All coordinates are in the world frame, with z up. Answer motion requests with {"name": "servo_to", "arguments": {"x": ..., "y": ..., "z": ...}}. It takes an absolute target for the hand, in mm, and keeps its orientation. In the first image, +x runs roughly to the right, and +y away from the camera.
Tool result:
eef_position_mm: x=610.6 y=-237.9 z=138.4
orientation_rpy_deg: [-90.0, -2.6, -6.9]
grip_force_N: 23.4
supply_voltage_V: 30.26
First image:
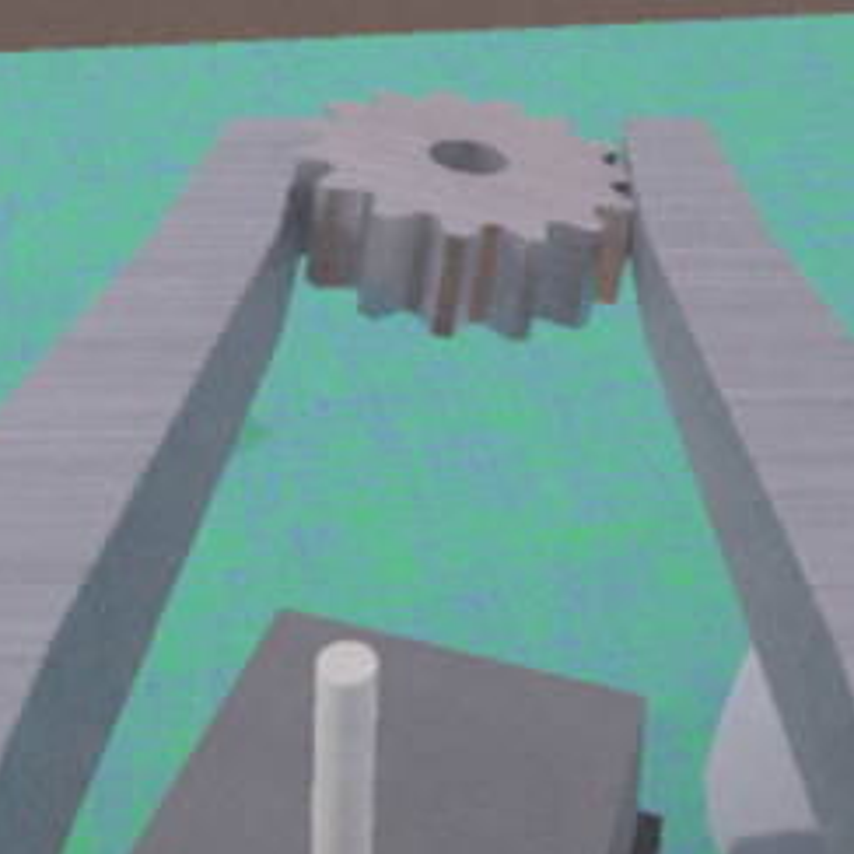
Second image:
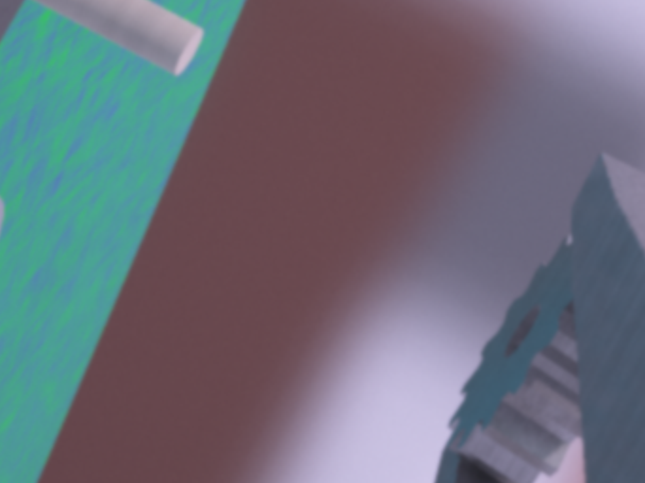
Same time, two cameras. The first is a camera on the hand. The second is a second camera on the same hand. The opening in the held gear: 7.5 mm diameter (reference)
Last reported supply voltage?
30.26 V

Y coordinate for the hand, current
-237.9

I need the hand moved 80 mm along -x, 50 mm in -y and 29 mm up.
{"name": "servo_to", "arguments": {"x": 530.6, "y": -287.9, "z": 167.4}}
